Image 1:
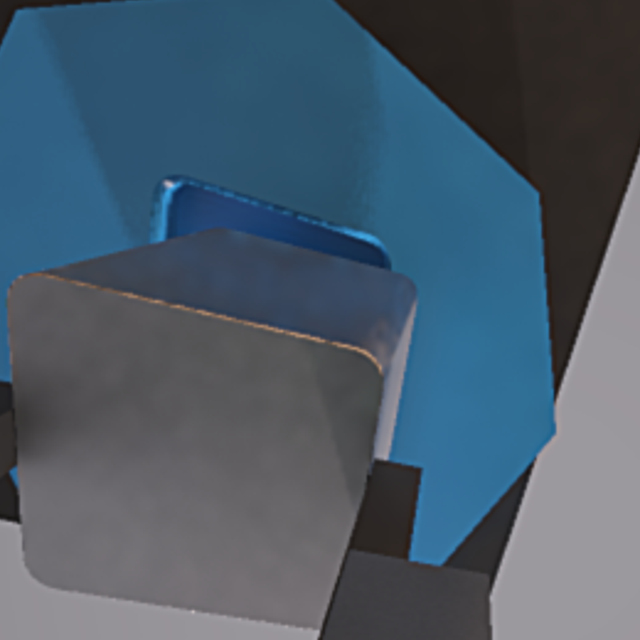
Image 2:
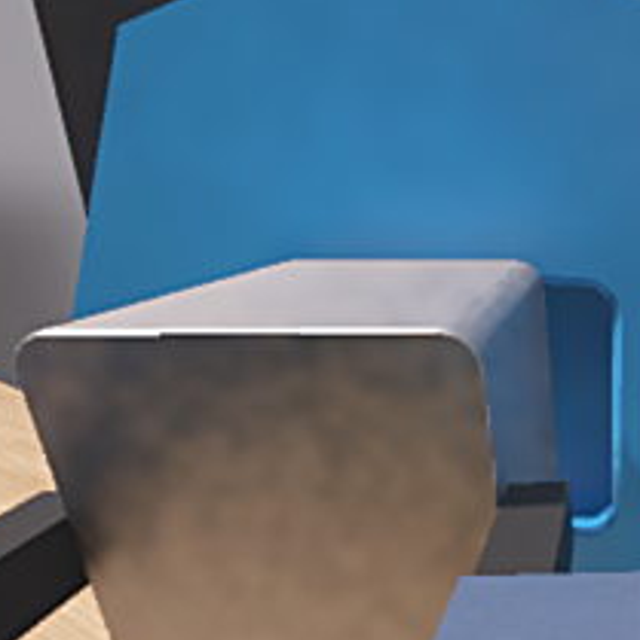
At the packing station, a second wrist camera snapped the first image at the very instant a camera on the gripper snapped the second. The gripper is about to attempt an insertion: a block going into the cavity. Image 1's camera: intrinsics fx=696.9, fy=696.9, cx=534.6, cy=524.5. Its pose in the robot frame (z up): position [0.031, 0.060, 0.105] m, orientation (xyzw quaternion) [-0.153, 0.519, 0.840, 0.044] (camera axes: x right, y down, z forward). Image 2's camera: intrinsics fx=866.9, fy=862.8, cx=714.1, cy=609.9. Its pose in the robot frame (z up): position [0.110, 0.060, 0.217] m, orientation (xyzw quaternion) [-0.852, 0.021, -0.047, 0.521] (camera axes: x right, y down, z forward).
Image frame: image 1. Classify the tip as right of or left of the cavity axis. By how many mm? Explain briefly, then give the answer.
Tip at (303, 354), cavity at (263, 321)
Gap along the axis ≈ 4.6 mm
Pushed straight in, it lands at (306, 351)
Its miss has a component of 38.1 px right
Scale that way ≈ 3.52 px/mm
Offset = 38.1 / 3.52 = 10.8 mm
So: 10.8 mm right
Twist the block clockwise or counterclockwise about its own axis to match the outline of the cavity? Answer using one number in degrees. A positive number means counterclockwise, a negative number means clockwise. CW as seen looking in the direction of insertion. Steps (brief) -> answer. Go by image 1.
Across its tip, its midline runs from (197, 330) to (403, 377)
Matched to the cavity, that would run from (197, 325) to (402, 382)
So it's rolled about 3° counterclockwise
So: -3
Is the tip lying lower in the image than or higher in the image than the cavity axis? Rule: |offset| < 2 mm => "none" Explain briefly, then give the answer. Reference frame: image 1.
Tip at (303, 354), cavity at (263, 321)
Gap along the axis ≈ 4.6 mm
Pushed straight in, it lands at (306, 351)
Its miss has a component of 30.6 px down in the image
Scale that way ≈ 3.52 px/mm
Offset = 30.6 / 3.52 = 8.7 mm
So: lower
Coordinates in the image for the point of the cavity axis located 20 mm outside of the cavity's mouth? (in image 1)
(243, 336)
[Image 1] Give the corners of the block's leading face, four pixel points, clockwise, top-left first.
(202, 221), (421, 278), (387, 466), (192, 426)
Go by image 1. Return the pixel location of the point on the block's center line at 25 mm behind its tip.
(282, 378)
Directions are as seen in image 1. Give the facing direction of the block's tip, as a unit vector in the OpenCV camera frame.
[-0.08, -0.46, 0.89]
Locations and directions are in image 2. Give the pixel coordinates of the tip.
(425, 394)
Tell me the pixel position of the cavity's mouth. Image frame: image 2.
(487, 412)
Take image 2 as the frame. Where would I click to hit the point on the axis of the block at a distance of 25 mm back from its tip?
(400, 422)
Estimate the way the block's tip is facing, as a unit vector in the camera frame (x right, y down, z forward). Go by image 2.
[-0.08, -0.46, 0.89]
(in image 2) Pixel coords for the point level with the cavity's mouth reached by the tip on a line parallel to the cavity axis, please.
(430, 389)
